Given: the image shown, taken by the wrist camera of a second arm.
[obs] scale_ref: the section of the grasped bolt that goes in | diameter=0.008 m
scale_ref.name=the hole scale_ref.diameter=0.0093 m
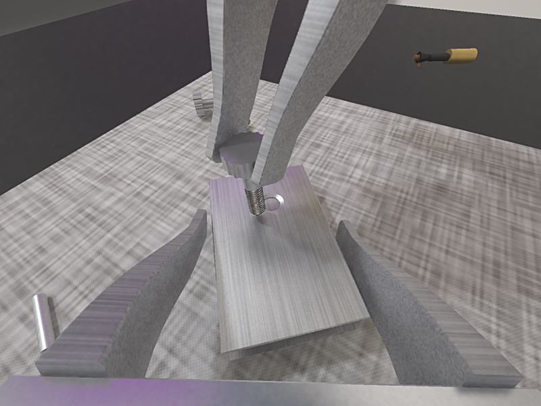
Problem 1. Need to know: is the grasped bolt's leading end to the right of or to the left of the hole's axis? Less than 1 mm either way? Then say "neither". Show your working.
Tip at [257, 209], hole at [271, 202]
Gap along the axis ≈ 4.5 mm
Pushed straight in, it lands at [258, 215]
Its miss has a component of 13.9 px to the left
Scale that way ≈ 1.99 px/mm
Offset = 13.9 / 1.99 = 7.0 mm
=> Left

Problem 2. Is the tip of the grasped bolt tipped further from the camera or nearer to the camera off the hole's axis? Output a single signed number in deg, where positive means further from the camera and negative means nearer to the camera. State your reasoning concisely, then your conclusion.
If it were straight, the grasped bolt would be seen about 38° from end-on
It's seen about 39° from end-on
Its top leans 39 - 38 = 1° further from the camera, so its tip points nearer to the camera
=> -1

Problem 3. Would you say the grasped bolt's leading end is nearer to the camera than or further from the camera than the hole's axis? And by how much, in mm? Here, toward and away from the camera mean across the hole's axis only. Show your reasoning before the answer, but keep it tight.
Tip at [257, 209], hole at [271, 202]
Gap along the axis ≈ 4.5 mm
Pushed straight in, it lands at [258, 215]
Its miss has a component of 11.5 px nearer to the camera
Scale that way ≈ 1.58 px/mm
Offset = 11.5 / 1.58 = 7.3 mm
=> Nearer, 7.3 mm
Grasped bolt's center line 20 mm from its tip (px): [251, 179]
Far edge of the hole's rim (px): [270, 196]
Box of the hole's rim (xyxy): [262, 196, 280, 210]
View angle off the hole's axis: 39 deg
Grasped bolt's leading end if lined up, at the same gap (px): [271, 197]
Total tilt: 3 deg
